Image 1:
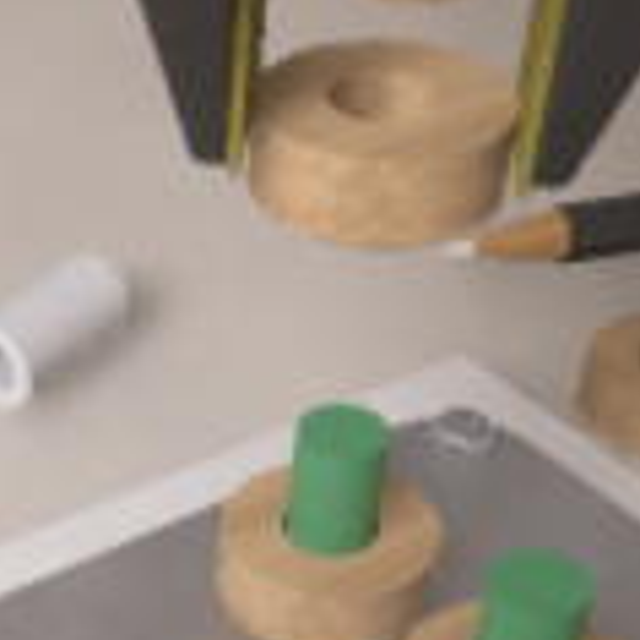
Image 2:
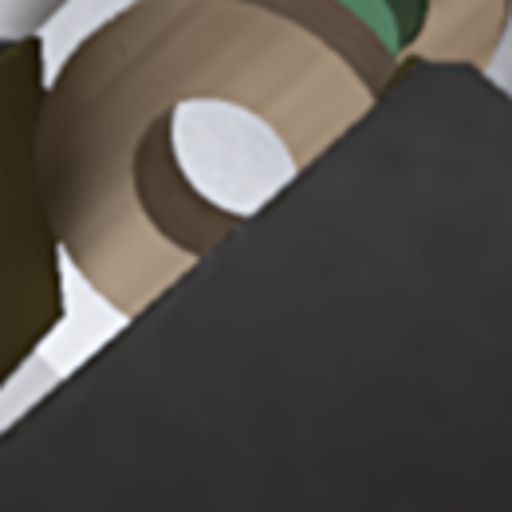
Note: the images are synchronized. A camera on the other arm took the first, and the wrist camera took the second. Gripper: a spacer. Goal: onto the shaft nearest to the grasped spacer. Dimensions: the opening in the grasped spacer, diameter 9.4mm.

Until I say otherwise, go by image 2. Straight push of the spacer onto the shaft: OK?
Yes. It's lined up and straight, so slide it straight on.
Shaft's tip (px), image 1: [343, 430]
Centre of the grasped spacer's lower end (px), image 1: [374, 185]
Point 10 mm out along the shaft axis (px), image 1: [355, 335]
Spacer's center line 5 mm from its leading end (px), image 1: [381, 127]
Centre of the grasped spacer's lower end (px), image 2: [249, 140]
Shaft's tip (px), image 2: [338, 36]
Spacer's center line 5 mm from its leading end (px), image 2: [226, 167]
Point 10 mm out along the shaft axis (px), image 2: [306, 74]
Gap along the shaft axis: 24 mm
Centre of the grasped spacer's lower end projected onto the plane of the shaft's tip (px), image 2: [337, 36]
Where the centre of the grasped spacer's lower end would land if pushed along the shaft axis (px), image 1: [342, 430]
